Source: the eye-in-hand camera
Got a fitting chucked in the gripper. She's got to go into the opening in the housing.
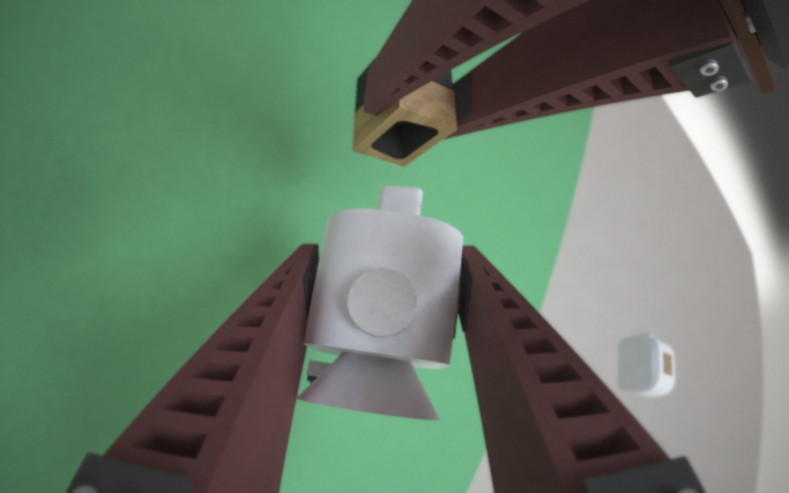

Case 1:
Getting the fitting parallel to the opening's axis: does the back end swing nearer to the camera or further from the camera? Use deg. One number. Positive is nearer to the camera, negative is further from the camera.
-1
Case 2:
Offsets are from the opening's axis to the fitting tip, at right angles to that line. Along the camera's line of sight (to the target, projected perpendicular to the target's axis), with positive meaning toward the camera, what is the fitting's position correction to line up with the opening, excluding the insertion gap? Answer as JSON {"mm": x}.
{"mm": 1}
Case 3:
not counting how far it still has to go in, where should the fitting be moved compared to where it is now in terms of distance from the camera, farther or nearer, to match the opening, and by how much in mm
nearer, 1 mm
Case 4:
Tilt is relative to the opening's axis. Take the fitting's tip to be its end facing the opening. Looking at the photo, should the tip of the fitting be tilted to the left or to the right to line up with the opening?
To the left.
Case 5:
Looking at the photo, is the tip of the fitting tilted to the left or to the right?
To the right.
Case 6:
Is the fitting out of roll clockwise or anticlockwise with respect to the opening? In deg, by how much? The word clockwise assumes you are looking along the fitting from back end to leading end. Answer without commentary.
31 deg anticlockwise
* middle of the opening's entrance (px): (402, 140)
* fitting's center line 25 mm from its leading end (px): (390, 272)
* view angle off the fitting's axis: 65 deg
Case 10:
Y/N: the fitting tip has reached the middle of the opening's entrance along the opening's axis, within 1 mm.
no
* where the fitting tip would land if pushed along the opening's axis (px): (400, 142)
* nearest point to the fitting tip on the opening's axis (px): (402, 198)
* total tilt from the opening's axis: 8 deg
